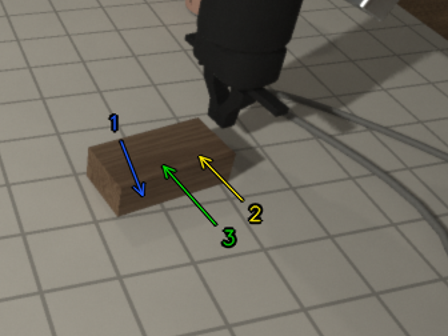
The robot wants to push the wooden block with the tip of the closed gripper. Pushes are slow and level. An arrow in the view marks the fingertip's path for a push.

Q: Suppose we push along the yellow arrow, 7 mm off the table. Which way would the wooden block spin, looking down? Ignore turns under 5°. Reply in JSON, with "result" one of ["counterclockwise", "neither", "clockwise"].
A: {"result": "counterclockwise"}
